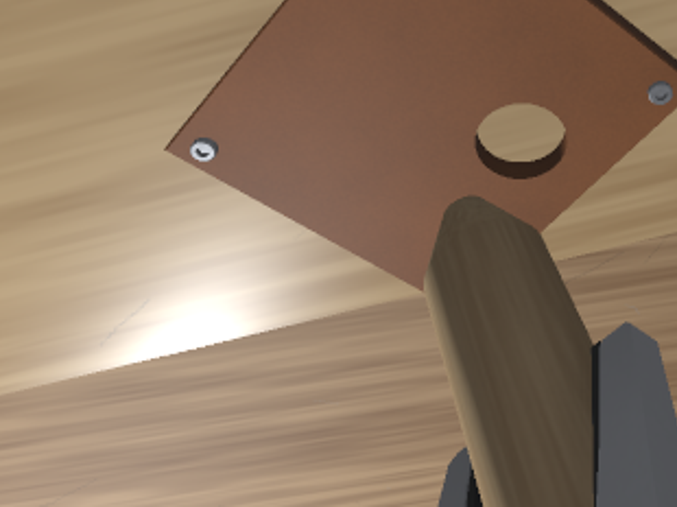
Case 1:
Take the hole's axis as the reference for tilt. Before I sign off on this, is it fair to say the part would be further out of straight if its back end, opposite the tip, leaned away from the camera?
Yes
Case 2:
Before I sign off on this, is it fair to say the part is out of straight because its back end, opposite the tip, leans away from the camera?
Yes
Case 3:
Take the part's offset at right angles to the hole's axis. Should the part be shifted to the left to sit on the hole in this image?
No
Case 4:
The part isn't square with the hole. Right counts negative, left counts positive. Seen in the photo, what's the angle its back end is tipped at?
-20°
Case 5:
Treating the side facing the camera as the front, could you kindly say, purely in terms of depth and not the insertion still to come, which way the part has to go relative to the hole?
Toward the back
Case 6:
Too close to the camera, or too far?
Too close.
